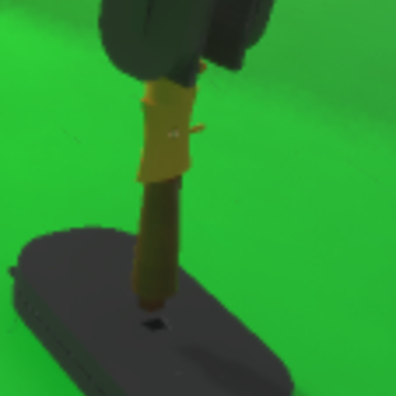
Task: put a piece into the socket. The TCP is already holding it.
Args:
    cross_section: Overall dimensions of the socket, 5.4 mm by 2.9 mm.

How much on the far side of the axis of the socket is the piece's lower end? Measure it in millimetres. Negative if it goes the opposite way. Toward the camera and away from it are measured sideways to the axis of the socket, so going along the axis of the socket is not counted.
-1.8

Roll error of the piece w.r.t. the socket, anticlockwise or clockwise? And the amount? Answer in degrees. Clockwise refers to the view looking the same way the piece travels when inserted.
Unclear from this view: somewhere between 20° clockwise and 34° anticlockwise. I'd look again from closer, or from another side.

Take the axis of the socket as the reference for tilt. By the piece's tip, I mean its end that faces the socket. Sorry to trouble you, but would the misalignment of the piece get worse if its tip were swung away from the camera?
Yes

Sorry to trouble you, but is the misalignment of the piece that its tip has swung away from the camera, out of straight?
Yes

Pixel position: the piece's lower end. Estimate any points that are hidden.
(152, 307)

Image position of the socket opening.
(156, 324)

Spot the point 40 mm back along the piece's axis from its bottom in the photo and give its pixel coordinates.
(167, 125)

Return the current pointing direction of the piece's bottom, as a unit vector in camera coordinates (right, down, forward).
[0.00, 0.92, 0.40]

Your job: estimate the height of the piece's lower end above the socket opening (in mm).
4.9 mm

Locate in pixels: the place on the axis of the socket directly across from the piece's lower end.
(160, 303)

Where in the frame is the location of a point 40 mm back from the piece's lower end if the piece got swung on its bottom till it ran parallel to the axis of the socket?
(195, 125)

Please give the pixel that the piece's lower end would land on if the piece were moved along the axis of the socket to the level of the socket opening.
(148, 327)
